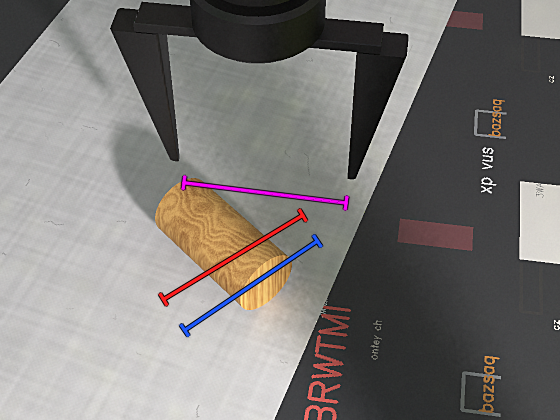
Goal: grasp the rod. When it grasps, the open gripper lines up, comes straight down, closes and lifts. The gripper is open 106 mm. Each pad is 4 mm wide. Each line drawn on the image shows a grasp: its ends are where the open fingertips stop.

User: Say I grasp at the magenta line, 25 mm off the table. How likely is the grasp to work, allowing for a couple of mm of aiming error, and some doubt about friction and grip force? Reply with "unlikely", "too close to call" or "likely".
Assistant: unlikely
